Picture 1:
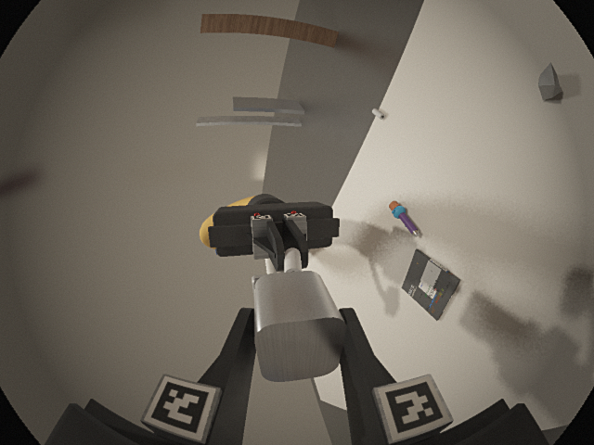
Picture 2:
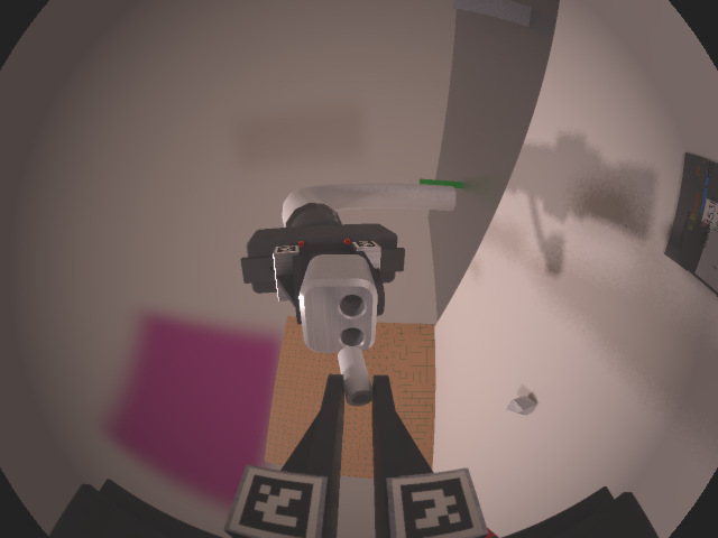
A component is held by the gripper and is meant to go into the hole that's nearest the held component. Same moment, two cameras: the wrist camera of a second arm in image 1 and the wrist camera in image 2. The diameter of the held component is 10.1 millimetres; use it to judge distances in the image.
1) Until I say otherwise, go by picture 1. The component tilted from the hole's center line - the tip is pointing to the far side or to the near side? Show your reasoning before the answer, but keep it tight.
Tip at [293, 275]
20 mm back along its center line: [292, 256]
If it were straight, that would be at [288, 259]
The difference has a component of 2.1 px to the near side
At about 1.39 px/mm, that's 2.1 / 1.39 = 1.5 mm
Its back end leans asin(1.5 / 20) = 4° that way, so its tip points to the far side
Answer: far side
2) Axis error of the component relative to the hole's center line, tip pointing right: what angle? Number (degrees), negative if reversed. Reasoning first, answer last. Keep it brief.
Tip at [293, 275]
20 mm back along its center line: [292, 256]
If it were straight, that would be at [288, 259]
The difference has a component of 4.5 px right
At about 1.57 px/mm, that's 4.5 / 1.57 = 2.9 mm
Its back end leans asin(2.9 / 20) = 8° that way, so its tip points left
Answer: -8
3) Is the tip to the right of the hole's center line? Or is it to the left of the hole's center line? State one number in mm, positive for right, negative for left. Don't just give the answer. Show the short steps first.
Tip at [293, 275], hole at [300, 286]
Gap along the axis ≈ 12.5 mm
Pushed straight in, it lands at [297, 287]
Its miss has a component of 3.5 px left
Scale that way ≈ 1.99 px/mm
Offset = 3.5 / 1.99 = 1.8 mm
Answer: -1.8
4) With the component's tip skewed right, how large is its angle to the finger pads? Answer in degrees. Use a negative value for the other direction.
-12
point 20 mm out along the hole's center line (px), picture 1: [294, 268]
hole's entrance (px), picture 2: [352, 338]
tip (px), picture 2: [349, 355]
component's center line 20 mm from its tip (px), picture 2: [359, 393]
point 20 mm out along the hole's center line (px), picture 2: [355, 368]
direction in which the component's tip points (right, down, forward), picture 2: [-0.19, -0.45, 0.87]
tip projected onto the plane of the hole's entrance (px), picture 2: [348, 337]
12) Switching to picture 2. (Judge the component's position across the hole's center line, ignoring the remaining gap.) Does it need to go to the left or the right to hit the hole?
right
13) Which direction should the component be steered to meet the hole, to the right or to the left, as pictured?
It should be steered to the right.
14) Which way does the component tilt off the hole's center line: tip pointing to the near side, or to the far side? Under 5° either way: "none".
near side
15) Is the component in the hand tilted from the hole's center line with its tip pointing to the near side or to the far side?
near side
